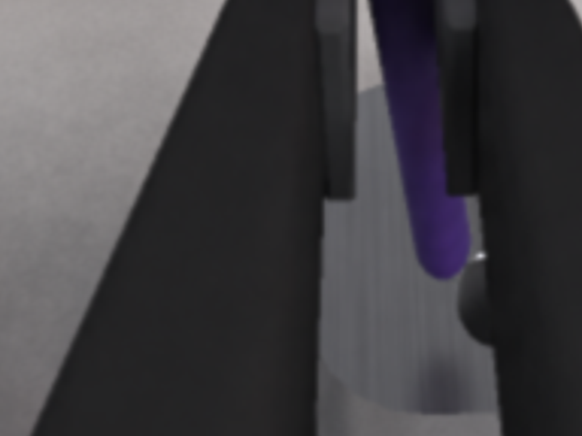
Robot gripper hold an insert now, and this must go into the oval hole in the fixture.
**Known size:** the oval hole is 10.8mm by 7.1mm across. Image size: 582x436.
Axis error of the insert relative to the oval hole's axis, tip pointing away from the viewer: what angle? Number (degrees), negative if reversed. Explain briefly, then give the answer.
Tip at [442, 241]
20 mm back along its center line: [417, 96]
If it were straight, that would be at [441, 89]
The difference has a component of 6.4 px toward the viewer
At about 7.93 px/mm, that's 6.4 / 7.93 = 0.8 mm
Its top leans asin(0.8 / 20) = 2° that way, so its tip points away from the viewer
=> 2
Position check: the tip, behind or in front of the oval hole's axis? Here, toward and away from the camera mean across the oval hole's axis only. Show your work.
Tip at [442, 241], oval hole at [490, 299]
Gap along the axis ≈ 11.5 mm
Pushed straight in, it lands at [443, 319]
Its miss has a component of 21.8 px toward the viewer
Scale that way ≈ 8.49 px/mm
Offset = 21.8 / 8.49 = 2.6 mm
=> In front
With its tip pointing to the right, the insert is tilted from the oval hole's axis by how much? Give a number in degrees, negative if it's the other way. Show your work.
Tip at [442, 241]
20 mm back along its center line: [417, 96]
If it were straight, that would be at [441, 89]
The difference has a component of 23.3 px to the left
At about 10.91 px/mm, that's 23.3 / 10.91 = 2.1 mm
Its top leans asin(2.1 / 20) = 6° that way, so its tip points to the right
=> 6
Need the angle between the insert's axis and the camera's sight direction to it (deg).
38
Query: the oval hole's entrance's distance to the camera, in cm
14.2 cm
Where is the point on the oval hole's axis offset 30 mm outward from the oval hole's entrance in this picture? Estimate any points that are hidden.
[493, 83]
